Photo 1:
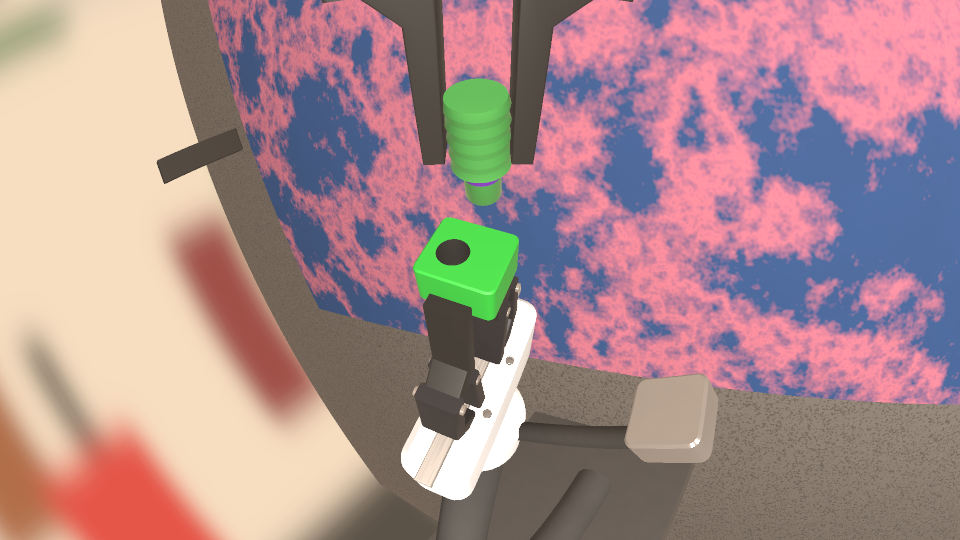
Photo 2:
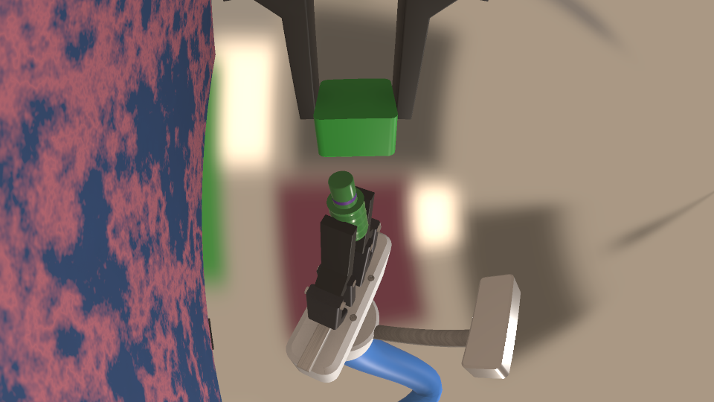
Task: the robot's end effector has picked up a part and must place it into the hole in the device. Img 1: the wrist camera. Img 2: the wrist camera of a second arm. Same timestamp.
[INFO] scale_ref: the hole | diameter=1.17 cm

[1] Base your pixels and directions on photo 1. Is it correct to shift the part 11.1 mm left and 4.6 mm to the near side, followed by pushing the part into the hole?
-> No. Swing the part's tail end 2° right and 5° to the far side, pivoting on its tip. Then make that move, and guide it straight in.
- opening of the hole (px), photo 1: [452, 252]
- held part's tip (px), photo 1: [483, 192]
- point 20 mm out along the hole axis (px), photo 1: [447, 208]
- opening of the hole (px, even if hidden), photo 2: [361, 126]
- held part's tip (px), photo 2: [340, 179]
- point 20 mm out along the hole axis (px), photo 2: [361, 164]
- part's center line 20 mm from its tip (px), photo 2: [347, 209]
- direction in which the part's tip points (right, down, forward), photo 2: [-0.13, -0.67, -0.73]
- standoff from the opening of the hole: 21.1 mm
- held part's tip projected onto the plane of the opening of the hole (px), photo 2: [337, 139]
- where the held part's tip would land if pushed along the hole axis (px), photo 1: [484, 239]

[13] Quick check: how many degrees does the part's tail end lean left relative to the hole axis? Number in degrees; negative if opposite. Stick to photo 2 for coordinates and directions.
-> -6

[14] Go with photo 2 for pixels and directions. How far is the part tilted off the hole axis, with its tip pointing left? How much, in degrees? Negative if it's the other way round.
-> 6
